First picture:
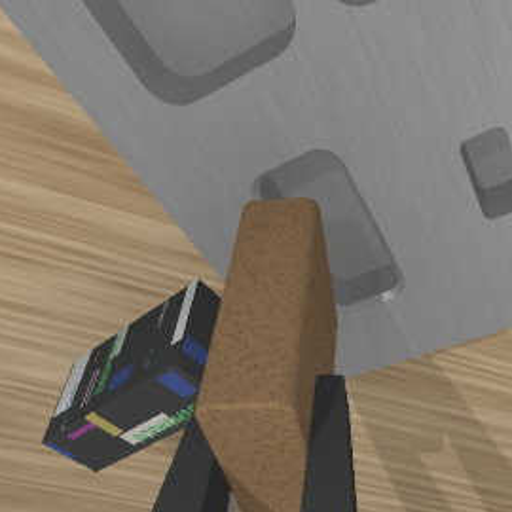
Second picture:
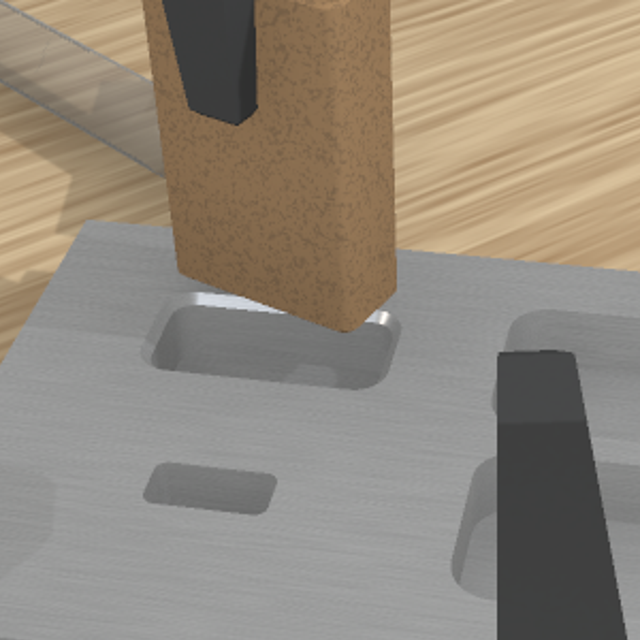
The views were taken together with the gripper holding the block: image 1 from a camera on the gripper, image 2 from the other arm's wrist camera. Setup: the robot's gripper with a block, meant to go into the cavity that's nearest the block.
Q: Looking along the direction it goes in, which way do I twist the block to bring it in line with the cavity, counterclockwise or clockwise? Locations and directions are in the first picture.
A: Twist it 21° counterclockwise.
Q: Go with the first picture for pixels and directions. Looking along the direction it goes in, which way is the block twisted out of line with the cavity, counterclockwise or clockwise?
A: It's twisted 21° clockwise out of line.
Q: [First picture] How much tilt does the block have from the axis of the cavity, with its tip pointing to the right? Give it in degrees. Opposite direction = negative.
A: 0
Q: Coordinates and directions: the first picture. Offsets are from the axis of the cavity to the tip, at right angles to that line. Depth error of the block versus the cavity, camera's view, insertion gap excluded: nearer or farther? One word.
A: farther
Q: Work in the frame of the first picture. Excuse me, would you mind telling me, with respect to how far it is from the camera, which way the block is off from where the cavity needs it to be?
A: Too far from the camera
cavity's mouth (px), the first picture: (333, 242)
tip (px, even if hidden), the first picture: (294, 269)
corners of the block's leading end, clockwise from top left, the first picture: (243, 202), (315, 197), (336, 324), (277, 327)
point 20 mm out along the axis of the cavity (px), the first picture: (328, 289)
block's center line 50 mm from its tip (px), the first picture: (274, 408)
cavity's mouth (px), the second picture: (271, 339)
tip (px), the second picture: (286, 281)
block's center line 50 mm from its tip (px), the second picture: (268, 51)
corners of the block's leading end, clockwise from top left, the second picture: (176, 273), (229, 230), (398, 288), (348, 335)
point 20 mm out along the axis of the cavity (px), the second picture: (264, 255)
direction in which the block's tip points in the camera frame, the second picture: [0.02, 0.71, 0.70]
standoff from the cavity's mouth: 6.5 mm
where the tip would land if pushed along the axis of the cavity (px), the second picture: (288, 307)
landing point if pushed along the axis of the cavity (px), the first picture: (296, 254)
